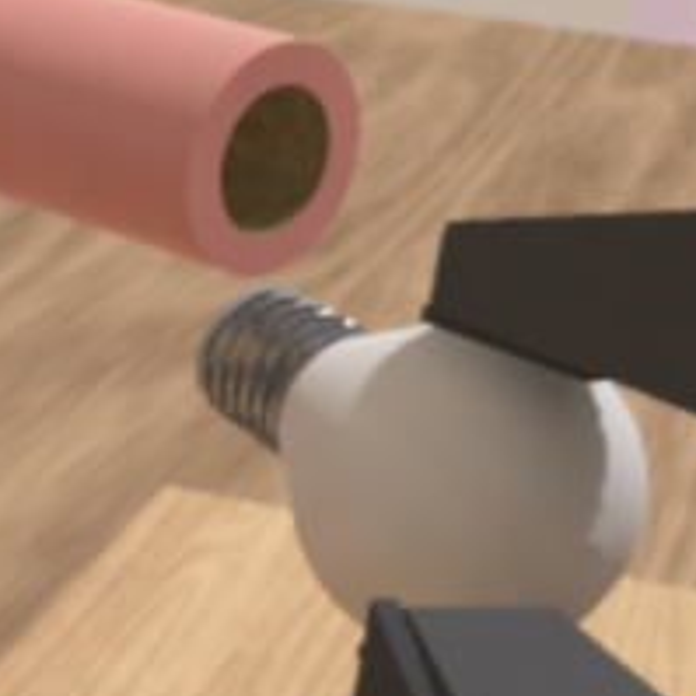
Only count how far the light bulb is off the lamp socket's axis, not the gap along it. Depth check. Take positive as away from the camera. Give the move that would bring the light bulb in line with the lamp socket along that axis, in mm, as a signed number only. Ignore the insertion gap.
+2.5
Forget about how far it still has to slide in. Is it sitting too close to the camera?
Yes
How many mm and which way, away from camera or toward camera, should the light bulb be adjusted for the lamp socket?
2.5 mm away from the camera.
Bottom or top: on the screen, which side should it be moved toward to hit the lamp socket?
top
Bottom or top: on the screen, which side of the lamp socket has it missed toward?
bottom
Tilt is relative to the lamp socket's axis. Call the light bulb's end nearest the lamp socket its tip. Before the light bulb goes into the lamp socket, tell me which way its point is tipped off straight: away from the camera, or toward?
Away
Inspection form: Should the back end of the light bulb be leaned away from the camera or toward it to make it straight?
The back end should be leaned 6° away from the camera.
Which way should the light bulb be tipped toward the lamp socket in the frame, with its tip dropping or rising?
dropping
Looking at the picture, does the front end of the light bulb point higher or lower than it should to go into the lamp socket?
higher
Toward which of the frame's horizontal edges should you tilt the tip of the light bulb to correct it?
Toward the bottom edge
